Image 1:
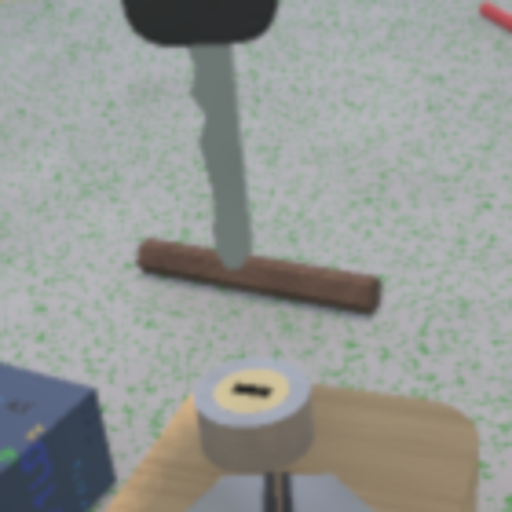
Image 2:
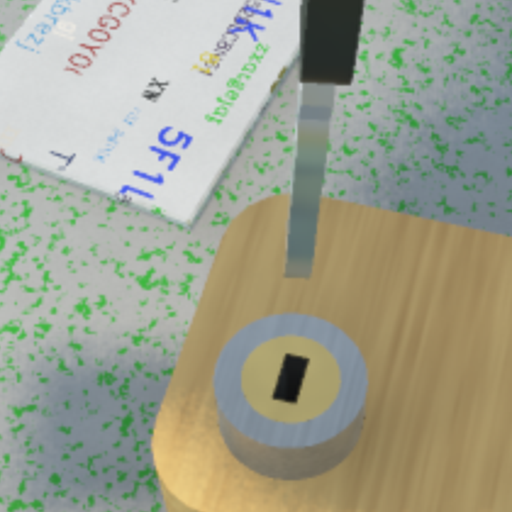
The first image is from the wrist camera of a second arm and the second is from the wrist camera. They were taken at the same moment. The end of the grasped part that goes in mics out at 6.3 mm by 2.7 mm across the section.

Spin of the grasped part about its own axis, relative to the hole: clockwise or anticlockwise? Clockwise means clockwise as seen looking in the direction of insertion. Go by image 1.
Anticlockwise

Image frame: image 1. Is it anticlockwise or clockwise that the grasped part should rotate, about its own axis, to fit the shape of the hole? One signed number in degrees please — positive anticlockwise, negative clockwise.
-14

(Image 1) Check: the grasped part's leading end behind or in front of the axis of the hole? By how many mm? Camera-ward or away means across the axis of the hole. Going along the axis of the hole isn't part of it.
0.7 mm in front

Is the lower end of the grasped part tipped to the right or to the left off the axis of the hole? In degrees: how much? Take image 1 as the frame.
0°
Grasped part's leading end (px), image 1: (234, 264)
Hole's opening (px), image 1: (251, 390)
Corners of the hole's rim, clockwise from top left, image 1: (236, 382), (274, 387), (267, 398), (229, 393)
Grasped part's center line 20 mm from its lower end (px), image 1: (218, 139)
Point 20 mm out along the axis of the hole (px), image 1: (238, 282)
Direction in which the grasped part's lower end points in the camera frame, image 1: [0.08, 0.82, 0.56]
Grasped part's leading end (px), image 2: (297, 270)
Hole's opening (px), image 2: (290, 378)
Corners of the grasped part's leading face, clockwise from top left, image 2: (284, 262), (310, 264), (309, 278), (283, 277)
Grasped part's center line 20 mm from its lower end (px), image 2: (311, 140)
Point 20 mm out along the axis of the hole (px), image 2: (290, 287)
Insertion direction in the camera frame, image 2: [-0.04, 0.48, 0.88]
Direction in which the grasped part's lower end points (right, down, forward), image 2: [-0.10, 0.49, 0.87]
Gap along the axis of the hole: 23.5 mm
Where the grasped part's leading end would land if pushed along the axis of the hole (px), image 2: (296, 380)
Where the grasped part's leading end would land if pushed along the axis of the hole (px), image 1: (250, 393)
